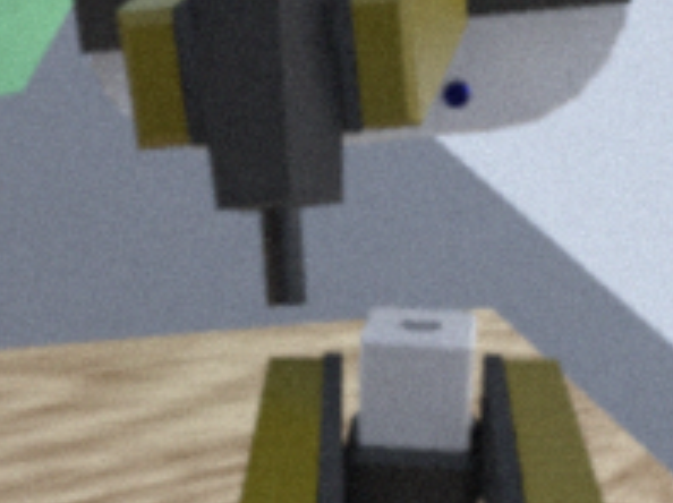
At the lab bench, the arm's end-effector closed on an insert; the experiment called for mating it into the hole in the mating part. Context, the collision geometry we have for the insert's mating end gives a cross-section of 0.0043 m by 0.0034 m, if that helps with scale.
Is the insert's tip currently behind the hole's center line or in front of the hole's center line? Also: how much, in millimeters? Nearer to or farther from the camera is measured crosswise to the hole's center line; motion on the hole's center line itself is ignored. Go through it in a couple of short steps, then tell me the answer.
Leading end at [287, 305], hole at [419, 324]
Gap along the axis ≈ 0.8 mm
Pushed straight in, it lands at [287, 313]
Its miss has a component of 7.8 px away from the viewer
Scale that way ≈ 2.94 px/mm
Offset = 7.8 / 2.94 = 2.7 mm
Final answer: Behind, 2.7 mm
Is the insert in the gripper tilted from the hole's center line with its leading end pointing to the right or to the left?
Right
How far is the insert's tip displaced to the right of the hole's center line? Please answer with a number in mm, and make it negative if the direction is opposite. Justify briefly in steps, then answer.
Leading end at [287, 305], hole at [419, 324]
Gap along the axis ≈ 0.8 mm
Pushed straight in, it lands at [287, 313]
Its miss has a component of 133.1 px to the left
Scale that way ≈ 9.73 px/mm
Offset = 133.1 / 9.73 = 13.7 mm
Final answer: -13.7
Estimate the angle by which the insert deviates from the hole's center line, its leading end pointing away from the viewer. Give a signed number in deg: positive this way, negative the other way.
-17
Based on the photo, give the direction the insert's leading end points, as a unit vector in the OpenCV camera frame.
[0.07, 1.00, 0.05]
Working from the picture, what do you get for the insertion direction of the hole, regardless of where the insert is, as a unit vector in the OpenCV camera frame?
[-0.02, 0.94, 0.34]
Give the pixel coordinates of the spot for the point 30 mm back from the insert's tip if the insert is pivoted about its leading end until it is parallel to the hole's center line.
[290, 7]
